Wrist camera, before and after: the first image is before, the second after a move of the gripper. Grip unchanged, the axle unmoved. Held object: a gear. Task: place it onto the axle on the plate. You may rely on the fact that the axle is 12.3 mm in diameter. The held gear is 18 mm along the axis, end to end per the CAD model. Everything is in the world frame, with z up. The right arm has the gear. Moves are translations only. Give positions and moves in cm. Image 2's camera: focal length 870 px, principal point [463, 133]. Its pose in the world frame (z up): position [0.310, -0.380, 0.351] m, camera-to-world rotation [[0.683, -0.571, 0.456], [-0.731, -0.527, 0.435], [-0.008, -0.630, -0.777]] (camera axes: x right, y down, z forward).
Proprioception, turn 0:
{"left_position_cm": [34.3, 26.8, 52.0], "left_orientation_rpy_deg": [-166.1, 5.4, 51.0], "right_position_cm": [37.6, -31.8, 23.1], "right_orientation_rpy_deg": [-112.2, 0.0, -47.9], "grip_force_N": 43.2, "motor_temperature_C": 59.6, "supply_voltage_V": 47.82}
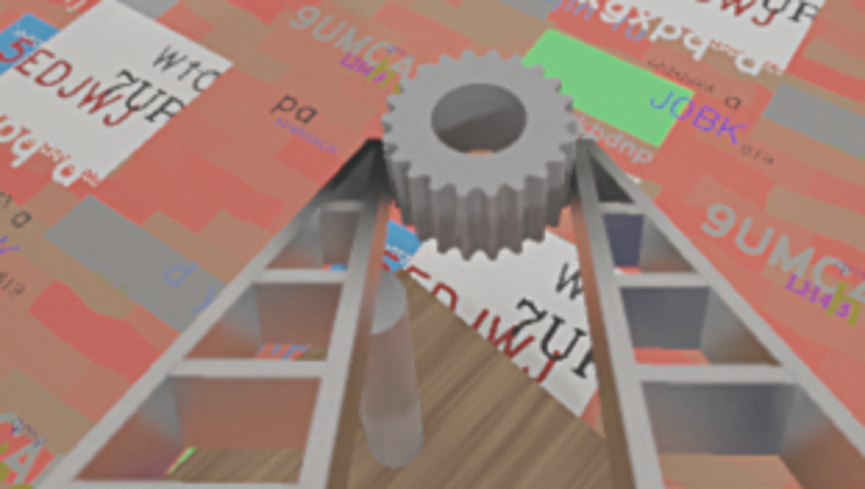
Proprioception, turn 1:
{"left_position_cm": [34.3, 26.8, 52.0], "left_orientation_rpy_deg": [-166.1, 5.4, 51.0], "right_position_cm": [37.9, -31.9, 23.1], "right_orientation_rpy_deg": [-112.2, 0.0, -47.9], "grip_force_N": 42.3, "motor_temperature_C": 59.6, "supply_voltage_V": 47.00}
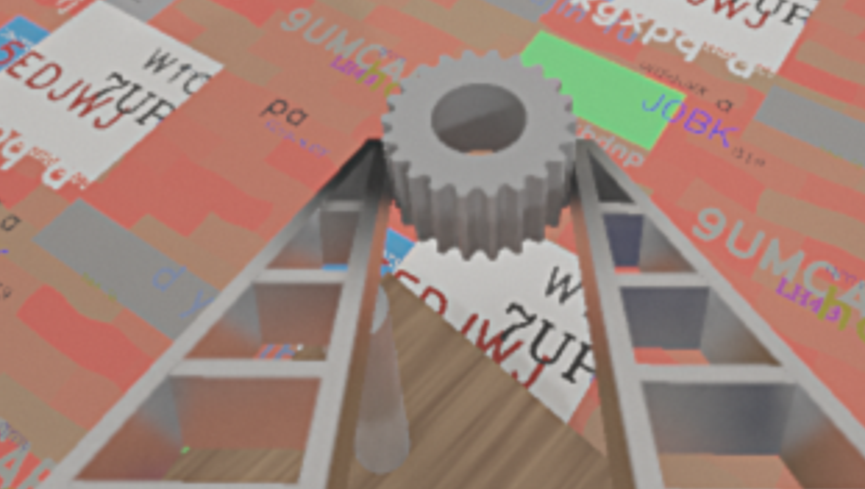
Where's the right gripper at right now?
[37.9, -31.9, 23.1]
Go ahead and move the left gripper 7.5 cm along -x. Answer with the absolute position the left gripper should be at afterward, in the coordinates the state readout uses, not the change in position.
[26.8, 26.8, 52.0]
